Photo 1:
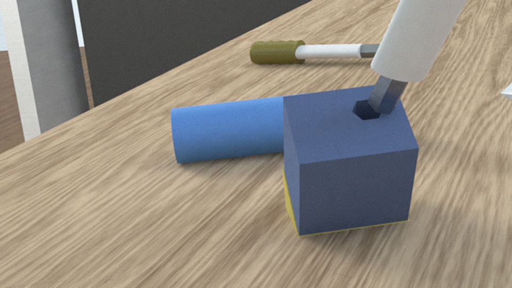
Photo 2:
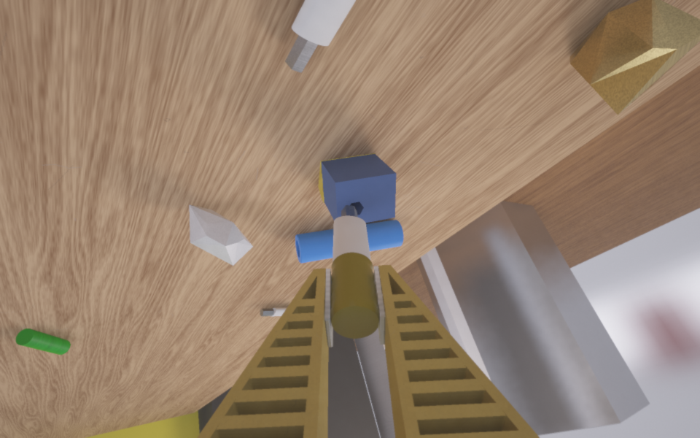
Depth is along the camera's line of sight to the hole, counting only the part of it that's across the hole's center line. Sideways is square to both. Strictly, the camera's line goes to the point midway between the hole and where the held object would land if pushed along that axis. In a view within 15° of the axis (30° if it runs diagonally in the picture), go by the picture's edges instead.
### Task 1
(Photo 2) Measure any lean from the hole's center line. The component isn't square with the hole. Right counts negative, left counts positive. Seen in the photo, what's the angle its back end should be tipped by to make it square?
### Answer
-11.9°
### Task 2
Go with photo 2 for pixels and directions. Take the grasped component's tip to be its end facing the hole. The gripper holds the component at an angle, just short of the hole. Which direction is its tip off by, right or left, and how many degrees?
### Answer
Right, 11.9 degrees
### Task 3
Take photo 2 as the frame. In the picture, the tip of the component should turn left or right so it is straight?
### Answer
left
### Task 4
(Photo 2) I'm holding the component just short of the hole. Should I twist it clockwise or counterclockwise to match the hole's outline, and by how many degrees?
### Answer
Counterclockwise, 8.7 degrees.
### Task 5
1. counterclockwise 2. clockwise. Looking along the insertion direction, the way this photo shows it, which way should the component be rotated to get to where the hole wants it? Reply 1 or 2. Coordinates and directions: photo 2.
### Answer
1
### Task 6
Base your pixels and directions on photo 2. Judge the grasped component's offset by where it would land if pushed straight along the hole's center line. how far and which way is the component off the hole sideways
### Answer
3.9 mm left
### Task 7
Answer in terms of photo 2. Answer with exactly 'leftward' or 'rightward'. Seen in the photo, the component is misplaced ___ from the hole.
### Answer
leftward
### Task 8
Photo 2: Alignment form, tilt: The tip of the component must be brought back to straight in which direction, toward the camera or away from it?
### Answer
The tip must be brought back 10.1° toward the camera.
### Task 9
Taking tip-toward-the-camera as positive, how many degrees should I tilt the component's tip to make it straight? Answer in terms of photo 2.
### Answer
10.1 degrees
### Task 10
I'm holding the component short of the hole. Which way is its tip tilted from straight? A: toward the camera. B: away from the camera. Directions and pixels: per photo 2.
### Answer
B
